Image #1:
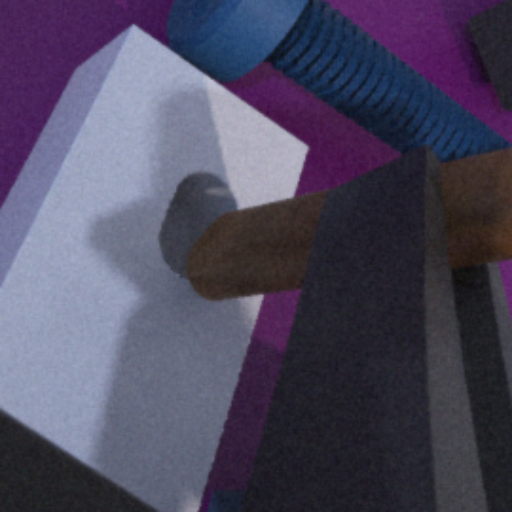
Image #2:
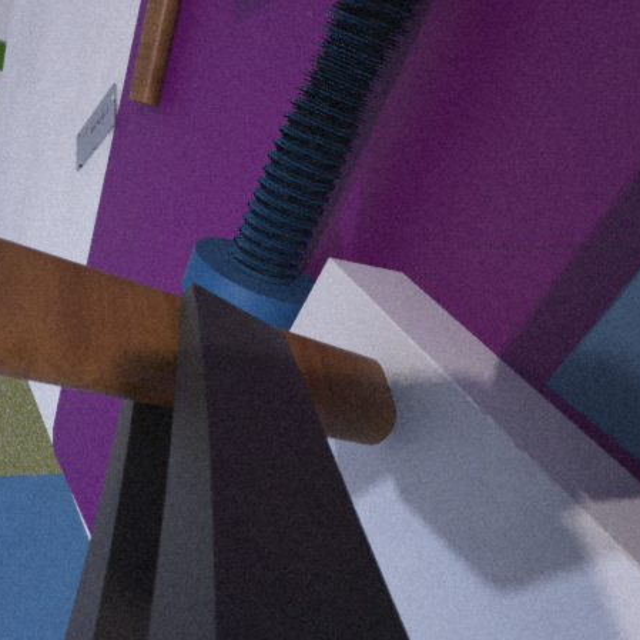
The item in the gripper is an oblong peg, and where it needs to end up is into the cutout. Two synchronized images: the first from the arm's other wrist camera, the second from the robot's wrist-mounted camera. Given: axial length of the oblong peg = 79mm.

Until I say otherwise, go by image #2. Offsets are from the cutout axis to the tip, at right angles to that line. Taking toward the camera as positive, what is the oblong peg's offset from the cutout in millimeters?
6.5 mm

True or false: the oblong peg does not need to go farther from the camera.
False

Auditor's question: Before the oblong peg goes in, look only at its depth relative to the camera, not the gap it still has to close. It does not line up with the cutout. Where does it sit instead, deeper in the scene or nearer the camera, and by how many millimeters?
Nearer the camera, 6.5 mm

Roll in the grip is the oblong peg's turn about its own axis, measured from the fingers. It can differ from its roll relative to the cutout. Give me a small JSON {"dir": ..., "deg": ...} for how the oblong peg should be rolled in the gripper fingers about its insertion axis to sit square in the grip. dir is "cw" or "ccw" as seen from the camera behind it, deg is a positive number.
{"dir": "ccw", "deg": 13}

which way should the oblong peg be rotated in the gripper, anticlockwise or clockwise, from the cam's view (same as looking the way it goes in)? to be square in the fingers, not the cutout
anticlockwise

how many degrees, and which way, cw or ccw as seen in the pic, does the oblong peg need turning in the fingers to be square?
13° ccw

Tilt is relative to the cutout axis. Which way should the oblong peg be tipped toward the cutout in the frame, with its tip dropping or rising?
rising

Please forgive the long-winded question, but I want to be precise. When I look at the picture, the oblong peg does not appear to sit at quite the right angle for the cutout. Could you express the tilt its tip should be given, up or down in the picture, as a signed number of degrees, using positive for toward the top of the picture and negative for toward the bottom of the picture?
+8°

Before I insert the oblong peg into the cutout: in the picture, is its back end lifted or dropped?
Lifted

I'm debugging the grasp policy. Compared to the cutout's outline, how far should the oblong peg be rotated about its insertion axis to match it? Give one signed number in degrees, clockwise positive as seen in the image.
-22°

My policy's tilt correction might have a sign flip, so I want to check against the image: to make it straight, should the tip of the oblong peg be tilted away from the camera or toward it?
The tip should be tilted toward the camera.

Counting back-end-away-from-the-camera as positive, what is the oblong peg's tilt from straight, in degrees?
-5 degrees

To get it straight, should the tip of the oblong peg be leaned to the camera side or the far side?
Lean it 5° to the camera side.
